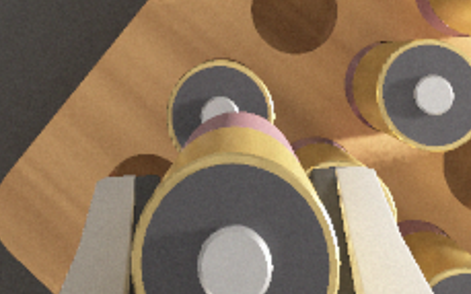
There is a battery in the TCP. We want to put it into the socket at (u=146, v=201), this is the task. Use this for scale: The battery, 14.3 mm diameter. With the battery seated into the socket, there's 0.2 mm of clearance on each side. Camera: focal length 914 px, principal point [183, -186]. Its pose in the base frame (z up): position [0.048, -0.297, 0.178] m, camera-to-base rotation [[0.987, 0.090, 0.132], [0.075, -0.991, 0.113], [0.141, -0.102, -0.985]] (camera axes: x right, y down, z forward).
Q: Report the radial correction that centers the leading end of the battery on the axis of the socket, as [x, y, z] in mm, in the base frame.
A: [-13.9, -10.3, -1.3]

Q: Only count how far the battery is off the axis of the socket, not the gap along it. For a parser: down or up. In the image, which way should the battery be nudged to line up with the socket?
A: down

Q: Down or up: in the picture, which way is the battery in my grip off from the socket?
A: up

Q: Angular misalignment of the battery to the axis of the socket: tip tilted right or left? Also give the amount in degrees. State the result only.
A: Right, 1°

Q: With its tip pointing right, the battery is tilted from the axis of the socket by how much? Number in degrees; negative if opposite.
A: 1

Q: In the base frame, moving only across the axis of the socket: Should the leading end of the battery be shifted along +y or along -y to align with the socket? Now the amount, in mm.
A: -y, 10.3 mm

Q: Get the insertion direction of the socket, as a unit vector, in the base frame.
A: [0.20, -0.14, -0.97]

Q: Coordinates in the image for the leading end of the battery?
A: [237, 173]

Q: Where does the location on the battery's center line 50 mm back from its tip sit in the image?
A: [234, 263]

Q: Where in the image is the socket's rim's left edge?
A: [101, 201]

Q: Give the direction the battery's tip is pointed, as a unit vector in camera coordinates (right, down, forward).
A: [0.06, 0.26, 0.96]

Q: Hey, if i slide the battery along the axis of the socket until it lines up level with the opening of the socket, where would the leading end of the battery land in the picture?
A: [235, 141]

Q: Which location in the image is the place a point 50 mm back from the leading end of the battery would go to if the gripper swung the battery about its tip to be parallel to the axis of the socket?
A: [244, 263]
